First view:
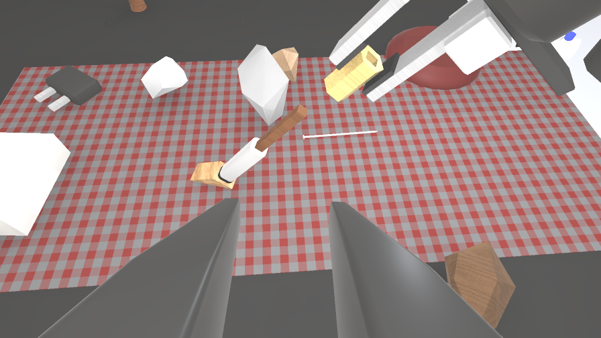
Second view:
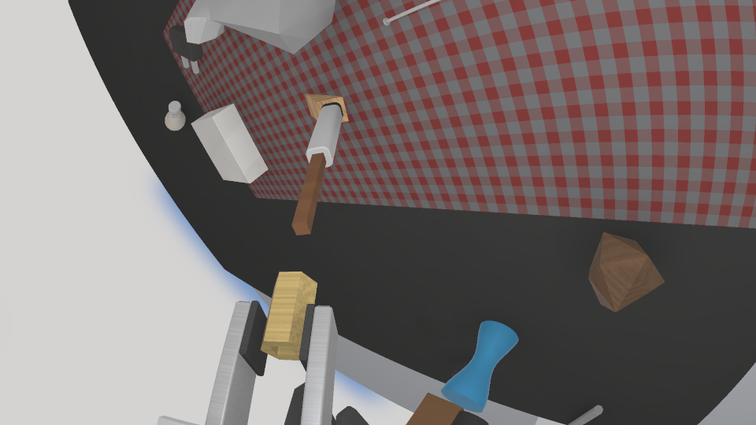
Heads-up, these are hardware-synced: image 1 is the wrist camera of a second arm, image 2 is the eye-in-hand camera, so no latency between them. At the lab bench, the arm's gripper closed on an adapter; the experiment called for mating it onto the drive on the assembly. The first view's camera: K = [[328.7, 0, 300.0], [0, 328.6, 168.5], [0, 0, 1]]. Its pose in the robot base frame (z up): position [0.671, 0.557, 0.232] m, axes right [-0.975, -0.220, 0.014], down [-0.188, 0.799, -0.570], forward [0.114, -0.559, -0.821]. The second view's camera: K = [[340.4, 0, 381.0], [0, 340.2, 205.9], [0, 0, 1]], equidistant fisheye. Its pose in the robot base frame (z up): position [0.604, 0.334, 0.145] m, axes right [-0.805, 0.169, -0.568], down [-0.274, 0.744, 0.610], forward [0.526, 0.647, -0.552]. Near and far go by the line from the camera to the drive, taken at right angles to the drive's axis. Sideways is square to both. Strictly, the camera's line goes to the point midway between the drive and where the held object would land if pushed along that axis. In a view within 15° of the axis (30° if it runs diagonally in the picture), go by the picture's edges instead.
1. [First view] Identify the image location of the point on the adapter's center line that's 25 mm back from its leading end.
[369, 60]
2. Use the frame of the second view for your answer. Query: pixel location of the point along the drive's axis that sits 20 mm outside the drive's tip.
[292, 268]
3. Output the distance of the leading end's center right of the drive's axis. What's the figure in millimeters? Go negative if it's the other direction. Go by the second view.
2.4
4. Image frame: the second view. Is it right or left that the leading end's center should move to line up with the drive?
Left
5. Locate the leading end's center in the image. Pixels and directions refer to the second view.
[295, 283]
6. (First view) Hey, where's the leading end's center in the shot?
[335, 89]
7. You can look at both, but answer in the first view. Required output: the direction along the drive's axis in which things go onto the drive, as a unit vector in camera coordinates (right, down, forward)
[-0.57, 0.36, 0.74]
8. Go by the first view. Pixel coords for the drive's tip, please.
[302, 110]
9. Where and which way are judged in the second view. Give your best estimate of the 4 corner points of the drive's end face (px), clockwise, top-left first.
[291, 224], [306, 222], [311, 233], [296, 235]
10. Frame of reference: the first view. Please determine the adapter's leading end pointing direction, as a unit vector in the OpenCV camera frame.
[-0.57, 0.36, 0.74]
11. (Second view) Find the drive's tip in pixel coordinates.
[301, 229]
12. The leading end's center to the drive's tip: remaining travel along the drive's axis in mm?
26.5 mm
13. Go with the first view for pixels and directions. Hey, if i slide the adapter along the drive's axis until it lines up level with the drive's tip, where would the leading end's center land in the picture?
[305, 113]
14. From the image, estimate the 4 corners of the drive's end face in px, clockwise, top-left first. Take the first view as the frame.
[299, 103], [307, 109], [305, 117], [297, 111]
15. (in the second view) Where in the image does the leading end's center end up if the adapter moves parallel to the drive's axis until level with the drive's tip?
[307, 229]
